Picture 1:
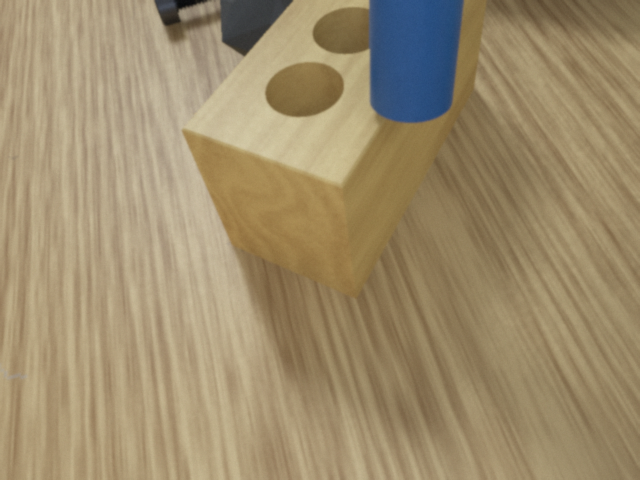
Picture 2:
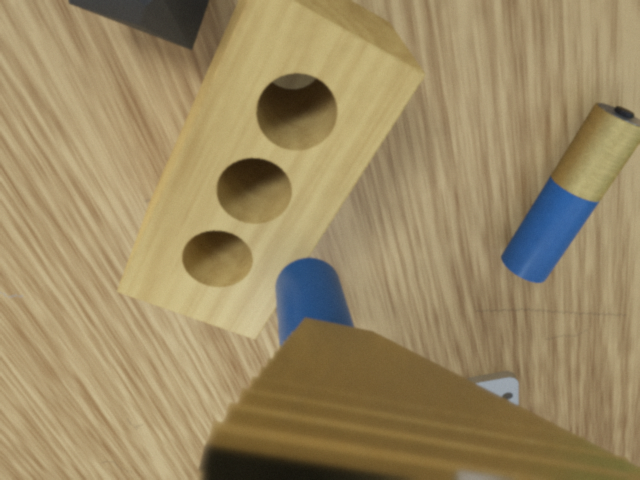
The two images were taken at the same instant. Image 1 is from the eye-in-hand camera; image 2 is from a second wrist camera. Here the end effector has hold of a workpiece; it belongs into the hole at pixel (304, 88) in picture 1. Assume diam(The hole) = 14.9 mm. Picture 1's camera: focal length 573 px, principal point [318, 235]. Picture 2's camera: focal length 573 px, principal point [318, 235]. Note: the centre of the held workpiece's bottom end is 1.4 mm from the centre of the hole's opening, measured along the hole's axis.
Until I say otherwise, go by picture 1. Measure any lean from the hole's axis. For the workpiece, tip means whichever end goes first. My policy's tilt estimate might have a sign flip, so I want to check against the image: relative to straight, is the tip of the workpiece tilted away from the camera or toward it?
The tip is tilted toward the camera.
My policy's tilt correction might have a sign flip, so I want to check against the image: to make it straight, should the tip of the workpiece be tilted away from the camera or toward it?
The tip should be tilted away from the camera.
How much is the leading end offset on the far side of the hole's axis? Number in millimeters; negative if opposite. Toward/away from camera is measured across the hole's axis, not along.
-7.5
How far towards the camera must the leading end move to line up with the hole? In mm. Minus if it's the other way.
-7.5
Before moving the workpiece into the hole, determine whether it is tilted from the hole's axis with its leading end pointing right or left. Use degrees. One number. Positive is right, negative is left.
-2.8
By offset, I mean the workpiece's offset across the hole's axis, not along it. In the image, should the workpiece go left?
Yes
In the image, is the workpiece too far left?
No
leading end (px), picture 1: [410, 101]
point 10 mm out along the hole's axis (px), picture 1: [296, 44]
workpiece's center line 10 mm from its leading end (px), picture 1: [413, 47]
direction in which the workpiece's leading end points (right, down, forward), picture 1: [0.07, 0.70, 0.71]
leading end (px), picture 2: [307, 286]
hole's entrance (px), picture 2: [217, 259]
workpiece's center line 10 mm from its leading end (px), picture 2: [312, 309]
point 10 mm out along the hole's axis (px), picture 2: [213, 289]
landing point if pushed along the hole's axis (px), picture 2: [307, 282]
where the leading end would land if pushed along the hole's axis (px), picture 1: [410, 107]
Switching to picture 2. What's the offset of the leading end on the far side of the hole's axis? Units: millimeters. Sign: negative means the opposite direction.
5.6
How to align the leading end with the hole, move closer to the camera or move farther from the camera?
closer
